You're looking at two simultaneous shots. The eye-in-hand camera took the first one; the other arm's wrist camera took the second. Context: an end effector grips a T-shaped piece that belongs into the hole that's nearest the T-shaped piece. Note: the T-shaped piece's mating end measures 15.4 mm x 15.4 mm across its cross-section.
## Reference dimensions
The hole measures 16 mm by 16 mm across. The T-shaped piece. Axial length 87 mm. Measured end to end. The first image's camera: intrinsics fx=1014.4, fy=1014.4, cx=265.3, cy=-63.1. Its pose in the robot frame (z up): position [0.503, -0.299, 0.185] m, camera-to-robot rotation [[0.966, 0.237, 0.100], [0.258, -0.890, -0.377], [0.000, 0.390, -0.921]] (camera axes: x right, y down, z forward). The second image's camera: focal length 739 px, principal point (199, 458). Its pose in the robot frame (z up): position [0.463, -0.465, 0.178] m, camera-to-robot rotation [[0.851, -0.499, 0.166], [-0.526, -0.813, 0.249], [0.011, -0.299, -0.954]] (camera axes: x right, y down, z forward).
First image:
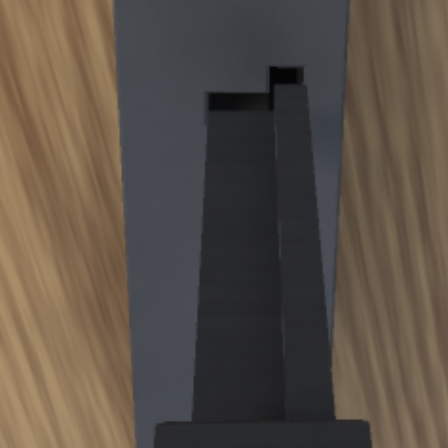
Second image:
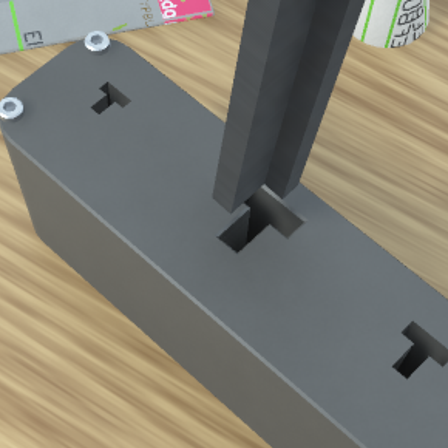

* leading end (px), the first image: (257, 120)
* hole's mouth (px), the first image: (254, 109)
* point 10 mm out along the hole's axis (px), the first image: (254, 144)
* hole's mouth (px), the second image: (253, 220)
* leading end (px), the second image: (245, 185)
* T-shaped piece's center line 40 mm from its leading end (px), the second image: (284, 31)
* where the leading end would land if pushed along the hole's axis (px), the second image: (243, 210)
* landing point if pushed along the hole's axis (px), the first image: (257, 92)

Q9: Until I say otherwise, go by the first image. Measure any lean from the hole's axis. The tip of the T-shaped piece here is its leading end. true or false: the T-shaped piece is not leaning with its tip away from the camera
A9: true

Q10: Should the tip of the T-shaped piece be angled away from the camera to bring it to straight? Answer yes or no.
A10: yes

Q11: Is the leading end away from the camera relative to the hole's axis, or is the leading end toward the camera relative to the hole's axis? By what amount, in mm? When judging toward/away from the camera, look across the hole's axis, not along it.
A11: toward, 3.3 mm

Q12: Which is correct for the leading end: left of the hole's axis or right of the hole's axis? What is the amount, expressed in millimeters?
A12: right, 0.4 mm

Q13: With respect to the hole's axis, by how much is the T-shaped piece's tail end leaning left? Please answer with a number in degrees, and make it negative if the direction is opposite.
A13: -1.1

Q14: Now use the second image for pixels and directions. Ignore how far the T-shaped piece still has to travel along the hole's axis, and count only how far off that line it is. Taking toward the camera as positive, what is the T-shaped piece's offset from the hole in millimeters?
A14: -2.3 mm
